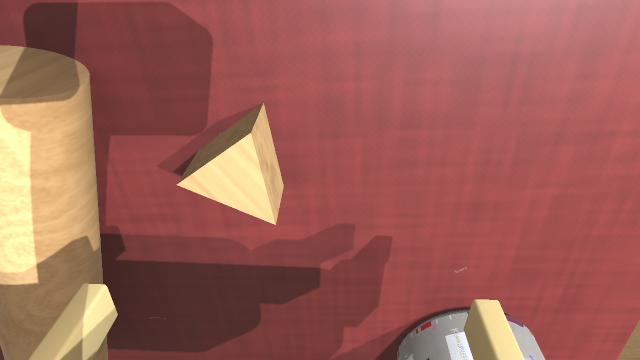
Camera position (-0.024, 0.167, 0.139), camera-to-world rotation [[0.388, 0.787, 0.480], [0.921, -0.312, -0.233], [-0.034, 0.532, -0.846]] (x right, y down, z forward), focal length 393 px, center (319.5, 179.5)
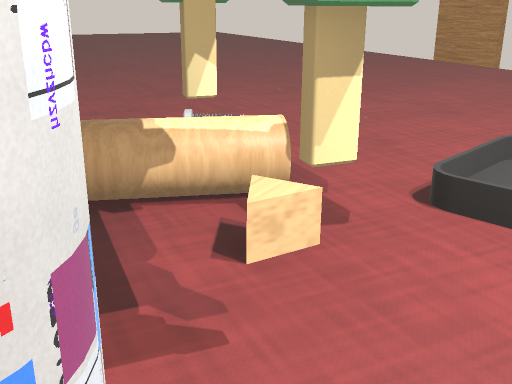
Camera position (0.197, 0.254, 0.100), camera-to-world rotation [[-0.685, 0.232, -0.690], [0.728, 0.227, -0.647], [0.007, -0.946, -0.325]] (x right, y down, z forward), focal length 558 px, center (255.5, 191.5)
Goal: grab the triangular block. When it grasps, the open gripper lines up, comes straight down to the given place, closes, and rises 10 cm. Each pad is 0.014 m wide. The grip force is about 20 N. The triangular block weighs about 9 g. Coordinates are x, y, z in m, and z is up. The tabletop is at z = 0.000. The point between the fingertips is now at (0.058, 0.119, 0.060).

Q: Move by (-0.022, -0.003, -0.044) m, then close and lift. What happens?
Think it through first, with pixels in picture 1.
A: Open fingertips: (125, 167) and (411, 177)
Their height above the table: 0.016 m
Way in: clear.
The fingers overlap it by 0.010 m from their tips.
Width at the pads: 0.031 m
Once gripped, the pads press on it about 5° from head-on.
Weight: about 9 g
Center of mass: (242, 164), 0.004 m horizontally from the middle of where it's gripped
The pads can hold that.
Answer: It's held firmly, and lifts cleanly.

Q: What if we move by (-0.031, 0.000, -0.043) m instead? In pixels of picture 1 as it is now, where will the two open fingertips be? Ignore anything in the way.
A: (115, 146) and (413, 156)

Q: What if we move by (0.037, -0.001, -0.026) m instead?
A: (200, 306) and (464, 317)

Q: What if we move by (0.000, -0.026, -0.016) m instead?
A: (76, 280) and (378, 292)

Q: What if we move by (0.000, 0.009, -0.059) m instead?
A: (197, 182) and (447, 191)

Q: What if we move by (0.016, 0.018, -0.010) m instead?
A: (204, 292) and (525, 305)

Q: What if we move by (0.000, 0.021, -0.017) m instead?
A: (190, 241) and (517, 253)

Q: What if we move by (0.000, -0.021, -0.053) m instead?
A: (134, 211) and (380, 220)
